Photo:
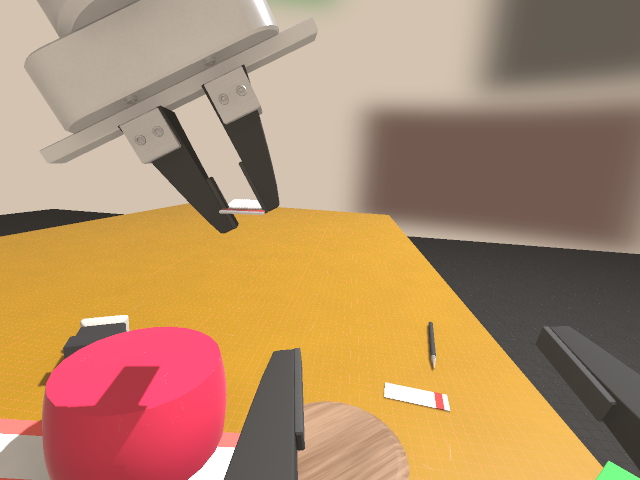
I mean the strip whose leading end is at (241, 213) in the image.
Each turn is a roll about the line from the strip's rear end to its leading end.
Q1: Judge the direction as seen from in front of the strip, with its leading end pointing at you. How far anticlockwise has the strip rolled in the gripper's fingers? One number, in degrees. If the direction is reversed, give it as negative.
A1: -29
